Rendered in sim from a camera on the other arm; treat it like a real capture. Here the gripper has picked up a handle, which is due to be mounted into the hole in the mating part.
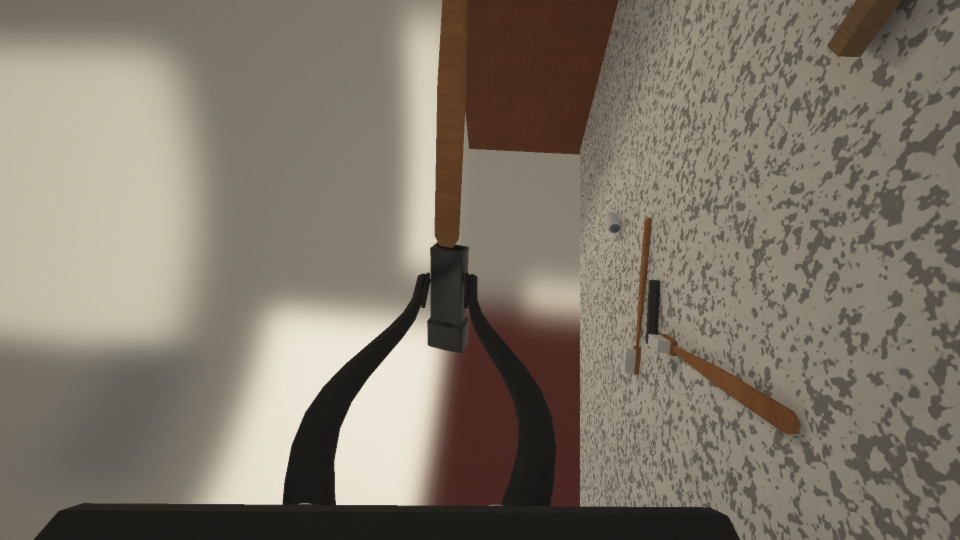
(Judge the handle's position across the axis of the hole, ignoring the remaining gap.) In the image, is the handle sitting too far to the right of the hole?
No
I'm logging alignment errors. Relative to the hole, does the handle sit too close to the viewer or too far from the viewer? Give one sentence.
It sits too close to the viewer.
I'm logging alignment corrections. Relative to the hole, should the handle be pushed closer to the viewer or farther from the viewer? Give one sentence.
It should be pushed farther from the viewer.
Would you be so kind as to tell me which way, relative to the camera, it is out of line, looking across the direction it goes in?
Toward the camera
